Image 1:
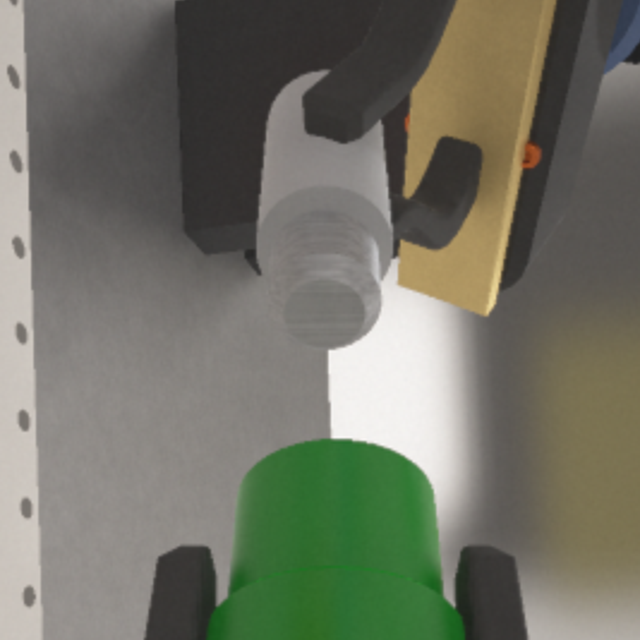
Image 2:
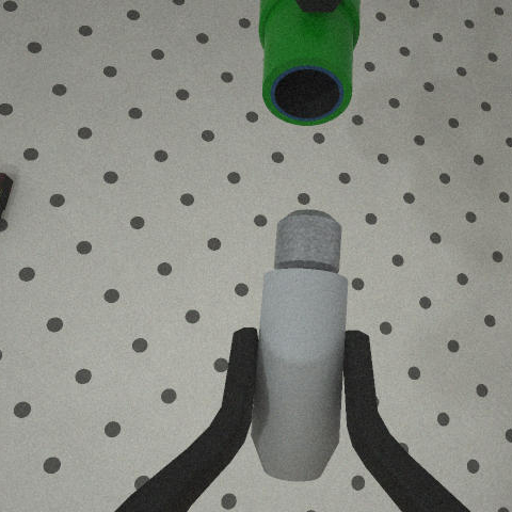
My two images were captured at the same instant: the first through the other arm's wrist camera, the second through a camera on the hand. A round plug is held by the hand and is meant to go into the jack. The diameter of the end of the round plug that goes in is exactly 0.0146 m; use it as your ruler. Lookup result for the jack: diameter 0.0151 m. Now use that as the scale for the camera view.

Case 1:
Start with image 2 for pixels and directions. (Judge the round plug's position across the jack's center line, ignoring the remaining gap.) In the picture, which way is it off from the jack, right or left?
right
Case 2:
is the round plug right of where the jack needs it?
yes
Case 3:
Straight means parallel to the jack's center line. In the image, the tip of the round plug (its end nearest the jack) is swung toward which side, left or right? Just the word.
right
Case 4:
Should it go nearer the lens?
Yes
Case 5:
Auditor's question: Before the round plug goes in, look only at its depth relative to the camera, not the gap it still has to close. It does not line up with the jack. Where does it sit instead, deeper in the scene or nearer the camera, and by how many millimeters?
Deeper in the scene, 1 mm
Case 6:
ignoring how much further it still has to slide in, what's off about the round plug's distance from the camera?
it's too far
